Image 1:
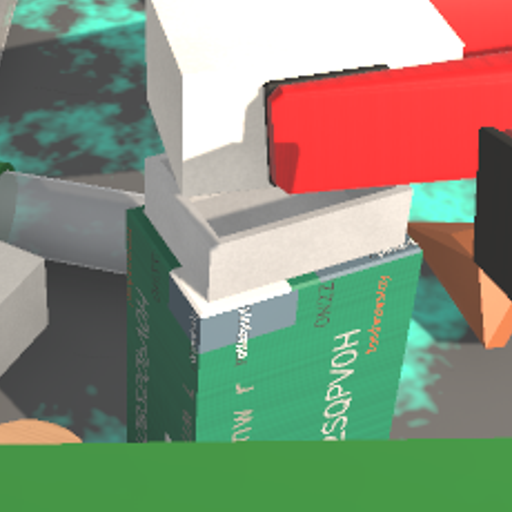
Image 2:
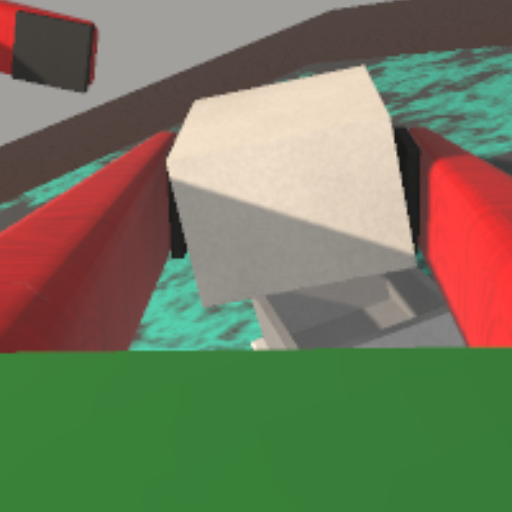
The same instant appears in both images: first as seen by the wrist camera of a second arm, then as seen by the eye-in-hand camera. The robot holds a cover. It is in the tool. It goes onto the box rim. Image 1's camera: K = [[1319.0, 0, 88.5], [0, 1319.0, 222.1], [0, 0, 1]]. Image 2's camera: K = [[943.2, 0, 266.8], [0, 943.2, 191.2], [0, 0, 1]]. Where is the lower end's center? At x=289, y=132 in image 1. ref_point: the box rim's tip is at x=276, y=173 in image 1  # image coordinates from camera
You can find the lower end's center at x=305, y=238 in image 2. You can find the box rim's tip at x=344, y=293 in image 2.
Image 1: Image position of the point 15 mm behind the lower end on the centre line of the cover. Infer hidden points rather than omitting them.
x=293, y=56
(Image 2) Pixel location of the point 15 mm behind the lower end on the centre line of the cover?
x=288, y=154
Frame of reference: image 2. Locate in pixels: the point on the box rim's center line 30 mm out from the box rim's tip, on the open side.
x=299, y=131
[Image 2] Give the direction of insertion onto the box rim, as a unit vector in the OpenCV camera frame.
[0.27, 0.92, 0.28]
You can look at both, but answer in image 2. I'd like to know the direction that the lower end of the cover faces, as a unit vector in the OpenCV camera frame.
[0.21, 0.94, 0.28]
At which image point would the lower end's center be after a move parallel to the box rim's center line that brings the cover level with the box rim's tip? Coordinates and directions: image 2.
x=323, y=299
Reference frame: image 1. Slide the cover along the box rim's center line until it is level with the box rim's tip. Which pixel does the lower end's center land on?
x=284, y=185
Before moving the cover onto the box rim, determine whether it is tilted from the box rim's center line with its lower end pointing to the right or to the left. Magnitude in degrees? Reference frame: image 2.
left, 3.6 deg
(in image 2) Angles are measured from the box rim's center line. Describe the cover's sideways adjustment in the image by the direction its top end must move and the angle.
Left, 3.6°
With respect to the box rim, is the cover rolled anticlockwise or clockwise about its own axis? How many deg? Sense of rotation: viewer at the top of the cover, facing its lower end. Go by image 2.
clockwise, 13.8 deg
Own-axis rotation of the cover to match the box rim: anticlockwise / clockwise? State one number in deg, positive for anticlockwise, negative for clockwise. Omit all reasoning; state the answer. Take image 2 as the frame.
13.8
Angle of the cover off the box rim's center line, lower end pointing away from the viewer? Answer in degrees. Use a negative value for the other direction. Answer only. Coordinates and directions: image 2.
-0.4
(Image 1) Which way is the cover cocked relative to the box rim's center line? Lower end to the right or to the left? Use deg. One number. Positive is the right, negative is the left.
1.7
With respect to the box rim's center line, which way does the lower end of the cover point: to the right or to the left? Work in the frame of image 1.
right
